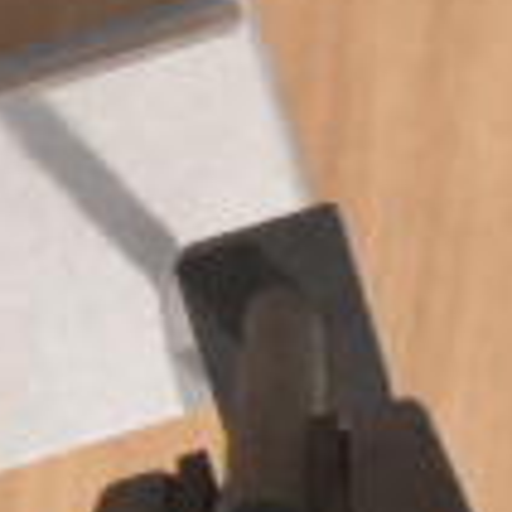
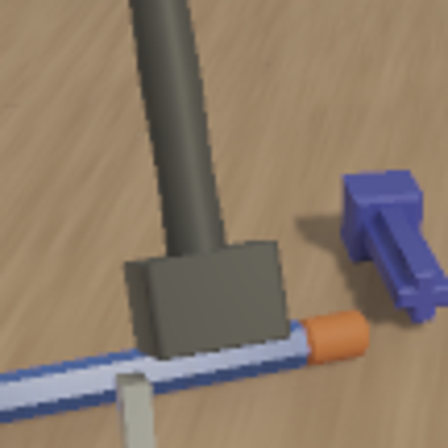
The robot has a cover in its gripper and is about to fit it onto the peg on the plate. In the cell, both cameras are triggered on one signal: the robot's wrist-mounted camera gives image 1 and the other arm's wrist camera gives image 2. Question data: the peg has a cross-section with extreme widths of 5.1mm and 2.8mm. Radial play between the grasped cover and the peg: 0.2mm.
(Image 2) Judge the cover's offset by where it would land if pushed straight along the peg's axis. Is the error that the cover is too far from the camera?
Yes
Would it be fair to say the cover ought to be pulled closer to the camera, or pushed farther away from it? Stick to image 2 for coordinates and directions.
pulled
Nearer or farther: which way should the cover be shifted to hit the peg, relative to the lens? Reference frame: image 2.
Nearer
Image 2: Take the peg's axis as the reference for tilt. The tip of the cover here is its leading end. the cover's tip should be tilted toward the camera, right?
no
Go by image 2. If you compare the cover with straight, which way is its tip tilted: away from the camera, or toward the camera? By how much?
Toward the camera, 7.8 degrees
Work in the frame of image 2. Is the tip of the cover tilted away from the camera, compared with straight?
No
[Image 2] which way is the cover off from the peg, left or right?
right
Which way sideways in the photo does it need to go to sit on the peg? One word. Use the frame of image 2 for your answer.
left
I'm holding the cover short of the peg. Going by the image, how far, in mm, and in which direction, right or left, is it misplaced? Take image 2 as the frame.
7.9 mm, right
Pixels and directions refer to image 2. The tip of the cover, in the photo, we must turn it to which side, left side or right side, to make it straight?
left
